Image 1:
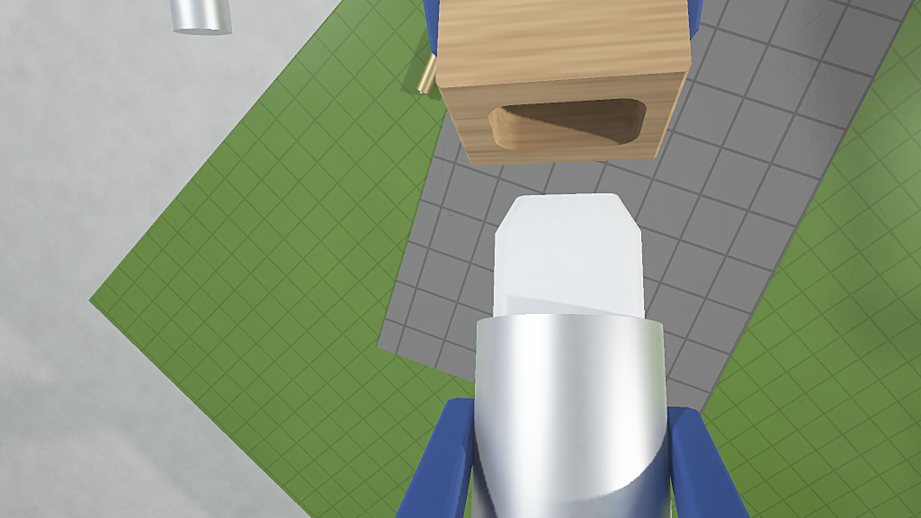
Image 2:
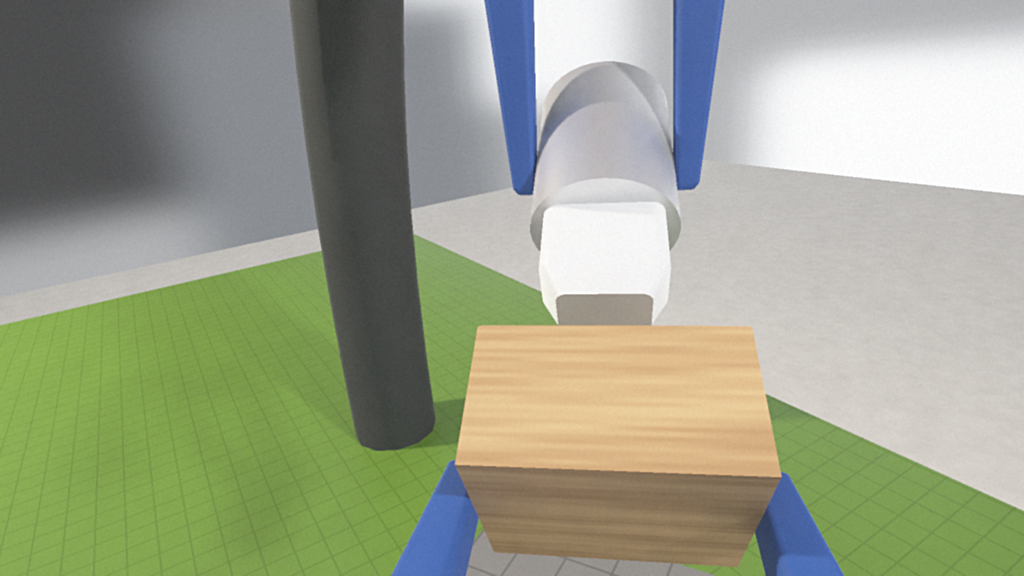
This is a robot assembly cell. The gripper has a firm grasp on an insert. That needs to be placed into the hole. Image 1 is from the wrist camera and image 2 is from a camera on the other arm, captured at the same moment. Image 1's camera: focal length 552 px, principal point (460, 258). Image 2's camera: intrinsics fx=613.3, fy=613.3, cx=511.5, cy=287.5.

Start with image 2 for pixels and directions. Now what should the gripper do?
It's lined up and straight, so push it straight in.
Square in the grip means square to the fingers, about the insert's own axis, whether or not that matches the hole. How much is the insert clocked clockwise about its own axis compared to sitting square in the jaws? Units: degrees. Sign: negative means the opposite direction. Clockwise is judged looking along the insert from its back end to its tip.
0
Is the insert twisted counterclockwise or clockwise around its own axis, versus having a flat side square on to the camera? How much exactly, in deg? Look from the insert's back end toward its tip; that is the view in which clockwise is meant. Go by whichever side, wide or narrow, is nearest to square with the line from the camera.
1 degree clockwise
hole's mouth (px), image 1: (565, 126)
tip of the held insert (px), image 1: (566, 204)
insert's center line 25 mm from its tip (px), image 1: (566, 314)
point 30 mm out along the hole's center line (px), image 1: (566, 250)
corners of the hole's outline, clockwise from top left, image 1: (485, 106), (650, 96), (636, 144), (497, 150)
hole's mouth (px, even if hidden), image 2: (604, 383)
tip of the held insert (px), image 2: (604, 312)
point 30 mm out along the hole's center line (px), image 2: (604, 278)
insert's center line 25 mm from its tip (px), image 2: (604, 236)
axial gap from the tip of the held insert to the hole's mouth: 19 mm
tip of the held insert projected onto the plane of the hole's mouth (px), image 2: (604, 383)
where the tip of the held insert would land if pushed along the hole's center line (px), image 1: (565, 126)
